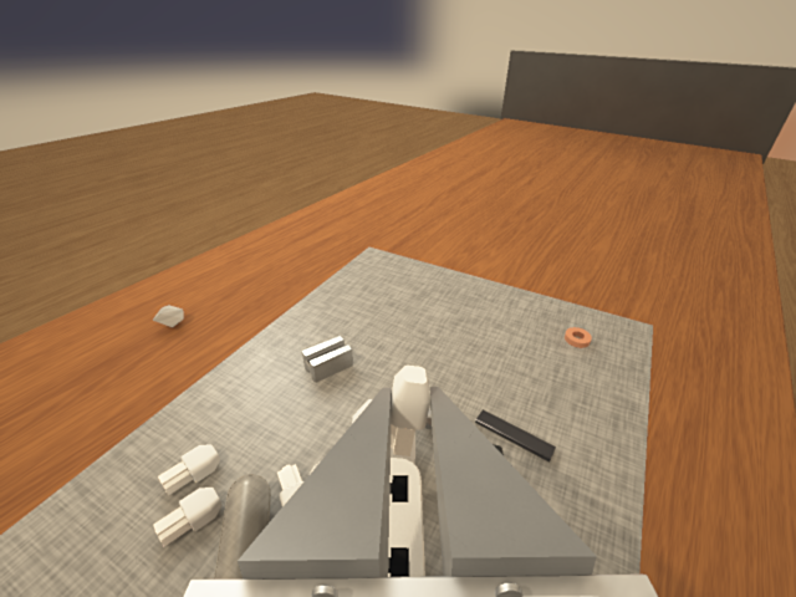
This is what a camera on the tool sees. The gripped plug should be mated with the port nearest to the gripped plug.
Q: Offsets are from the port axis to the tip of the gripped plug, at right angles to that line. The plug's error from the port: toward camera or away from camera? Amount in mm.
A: Away from camera, 4.4 mm.

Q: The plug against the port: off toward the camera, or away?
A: away

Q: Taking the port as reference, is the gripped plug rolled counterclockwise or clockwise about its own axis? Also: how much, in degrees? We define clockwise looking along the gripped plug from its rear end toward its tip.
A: 0.0 degrees

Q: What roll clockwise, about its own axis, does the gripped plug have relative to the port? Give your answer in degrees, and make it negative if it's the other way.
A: 0.0

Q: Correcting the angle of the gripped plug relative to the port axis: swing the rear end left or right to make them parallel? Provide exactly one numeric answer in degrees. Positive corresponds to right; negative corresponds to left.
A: -7.5

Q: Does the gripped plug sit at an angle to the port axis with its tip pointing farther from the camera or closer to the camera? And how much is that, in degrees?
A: 12.6 degrees closer

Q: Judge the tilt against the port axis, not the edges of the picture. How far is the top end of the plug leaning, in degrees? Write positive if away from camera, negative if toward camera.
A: +12.6°

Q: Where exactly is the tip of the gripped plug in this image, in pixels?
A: (401, 444)

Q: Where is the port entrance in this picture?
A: (400, 488)

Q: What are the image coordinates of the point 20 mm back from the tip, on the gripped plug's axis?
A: (409, 403)

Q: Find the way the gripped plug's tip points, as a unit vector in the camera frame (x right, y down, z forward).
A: [-0.15, 0.91, 0.38]

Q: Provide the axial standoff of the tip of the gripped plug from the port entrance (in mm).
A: 23.4

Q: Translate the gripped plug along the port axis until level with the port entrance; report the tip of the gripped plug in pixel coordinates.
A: (400, 478)
